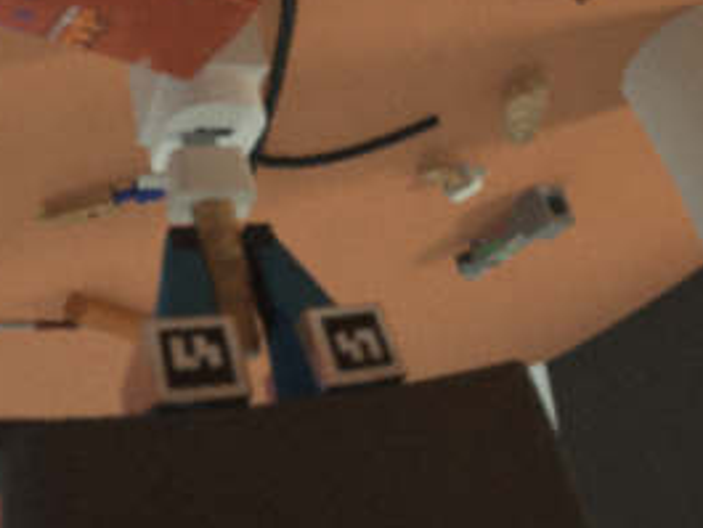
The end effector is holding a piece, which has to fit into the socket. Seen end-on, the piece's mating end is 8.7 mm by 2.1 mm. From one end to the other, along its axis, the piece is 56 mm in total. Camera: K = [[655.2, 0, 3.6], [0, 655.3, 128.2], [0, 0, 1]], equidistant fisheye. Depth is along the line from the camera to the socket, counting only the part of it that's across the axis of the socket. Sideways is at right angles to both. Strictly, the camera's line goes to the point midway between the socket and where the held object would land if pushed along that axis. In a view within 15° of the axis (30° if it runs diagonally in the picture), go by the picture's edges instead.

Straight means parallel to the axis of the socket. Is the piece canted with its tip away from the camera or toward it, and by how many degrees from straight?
Tip away from the camera, 3.1°
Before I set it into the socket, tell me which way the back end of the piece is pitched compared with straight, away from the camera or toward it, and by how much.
Toward the camera by 3.1°
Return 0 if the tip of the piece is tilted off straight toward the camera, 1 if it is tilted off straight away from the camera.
1
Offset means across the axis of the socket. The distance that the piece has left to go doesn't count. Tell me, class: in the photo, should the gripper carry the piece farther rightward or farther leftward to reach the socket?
It should carry it farther rightward.
